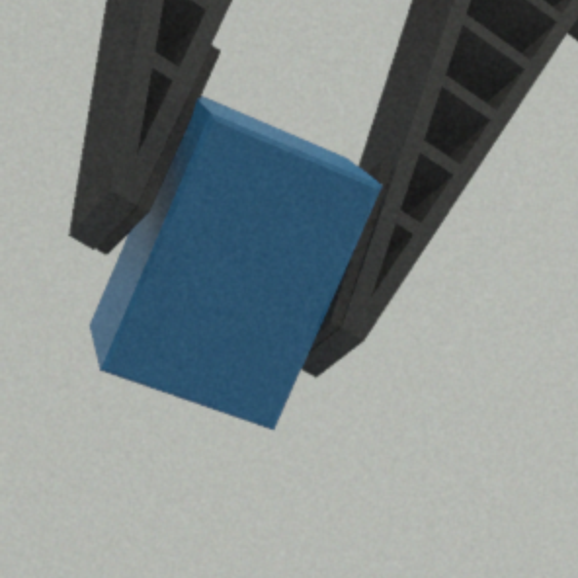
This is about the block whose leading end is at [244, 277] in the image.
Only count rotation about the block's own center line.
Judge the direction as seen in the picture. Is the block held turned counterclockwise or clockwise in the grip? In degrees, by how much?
10 degrees counterclockwise
